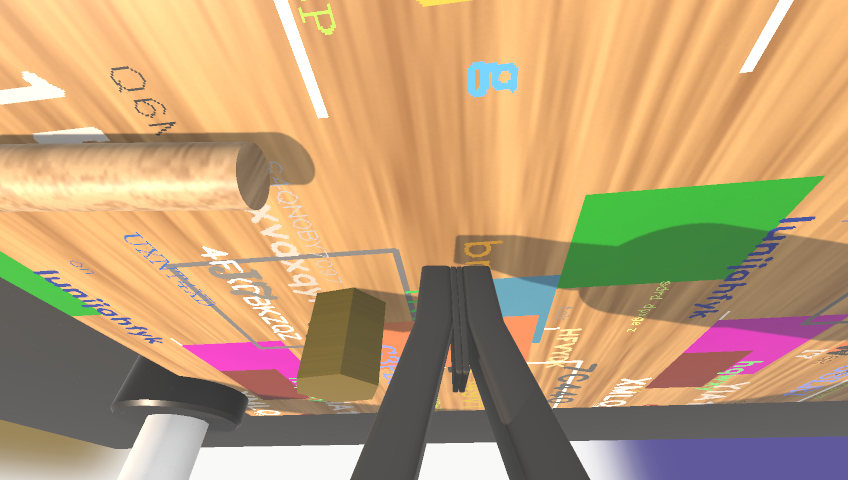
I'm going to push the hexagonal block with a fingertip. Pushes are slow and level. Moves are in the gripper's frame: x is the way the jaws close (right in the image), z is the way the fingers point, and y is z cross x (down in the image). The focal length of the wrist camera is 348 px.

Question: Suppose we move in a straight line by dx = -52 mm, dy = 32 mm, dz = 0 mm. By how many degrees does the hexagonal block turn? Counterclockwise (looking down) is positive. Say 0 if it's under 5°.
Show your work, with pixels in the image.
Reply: The push goes from (454, 280) to (330, 321).
In the image, it goes mostly left.
The center of mass is at (344, 345). Projected to the push's height, it's at (345, 339).
The push's line passes above the center of mass.
Pushing left, above the center of mass, turns it counterclockwise.
Answer: 40

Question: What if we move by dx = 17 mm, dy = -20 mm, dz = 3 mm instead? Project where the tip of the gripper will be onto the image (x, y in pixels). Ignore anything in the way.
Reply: (508, 238)

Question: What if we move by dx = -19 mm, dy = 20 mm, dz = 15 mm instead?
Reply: (407, 277)

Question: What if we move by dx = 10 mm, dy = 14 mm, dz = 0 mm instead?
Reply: (477, 299)

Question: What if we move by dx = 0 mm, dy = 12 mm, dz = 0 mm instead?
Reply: (452, 298)
